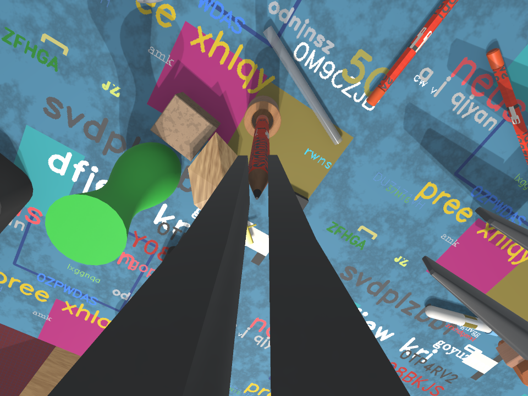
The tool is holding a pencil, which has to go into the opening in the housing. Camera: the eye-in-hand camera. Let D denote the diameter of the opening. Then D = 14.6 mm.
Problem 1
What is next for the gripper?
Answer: It's lined up and straight, so slide it straight in.
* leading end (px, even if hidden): (262, 120)
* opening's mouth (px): (262, 120)
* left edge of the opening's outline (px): (251, 120)
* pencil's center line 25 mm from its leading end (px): (262, 127)
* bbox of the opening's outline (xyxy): [251, 109, 273, 131]
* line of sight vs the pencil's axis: 9°
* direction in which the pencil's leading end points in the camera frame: [0.01, -0.39, 0.92]

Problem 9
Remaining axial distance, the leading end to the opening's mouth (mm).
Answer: Can't tell exactly from nearly end-on: probably 0 to 16 mm. A side view would help.
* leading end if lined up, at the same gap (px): (262, 120)
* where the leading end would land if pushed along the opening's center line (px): (262, 120)
